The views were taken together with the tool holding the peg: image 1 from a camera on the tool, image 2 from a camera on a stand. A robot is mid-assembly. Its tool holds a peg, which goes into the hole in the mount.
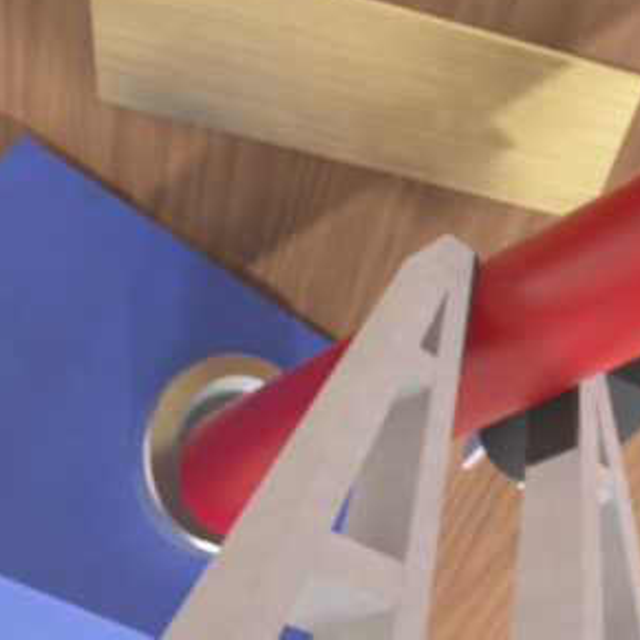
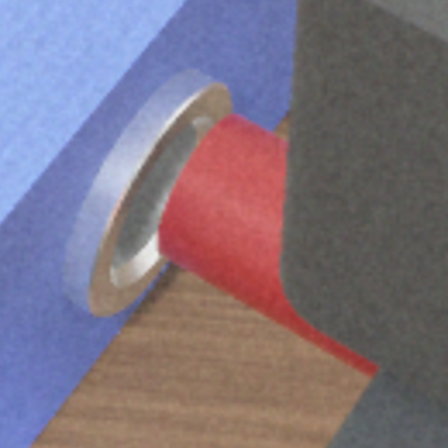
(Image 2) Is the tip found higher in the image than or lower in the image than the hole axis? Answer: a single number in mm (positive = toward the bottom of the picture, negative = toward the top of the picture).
-3.8
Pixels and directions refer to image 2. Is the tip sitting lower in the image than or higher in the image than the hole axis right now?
Higher
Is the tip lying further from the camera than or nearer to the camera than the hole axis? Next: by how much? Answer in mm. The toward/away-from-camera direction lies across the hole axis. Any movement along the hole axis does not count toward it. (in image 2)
Nearer, 4.3 mm
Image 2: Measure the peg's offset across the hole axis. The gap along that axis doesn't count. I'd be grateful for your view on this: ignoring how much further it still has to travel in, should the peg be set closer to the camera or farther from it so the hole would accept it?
farther
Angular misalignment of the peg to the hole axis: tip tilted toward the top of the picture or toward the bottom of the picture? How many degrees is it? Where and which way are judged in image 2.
0.0°
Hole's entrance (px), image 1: (241, 445)
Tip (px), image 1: (237, 468)
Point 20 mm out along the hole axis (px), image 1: (322, 403)
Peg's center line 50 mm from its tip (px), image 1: (474, 347)
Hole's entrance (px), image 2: (164, 201)
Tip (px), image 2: (199, 184)
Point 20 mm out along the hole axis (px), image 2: (310, 286)
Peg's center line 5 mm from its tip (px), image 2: (236, 205)
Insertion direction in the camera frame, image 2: [-0.82, -0.41, 0.41]
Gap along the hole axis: 4.0 mm
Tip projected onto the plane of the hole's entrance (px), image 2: (170, 168)
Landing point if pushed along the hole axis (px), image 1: (221, 476)
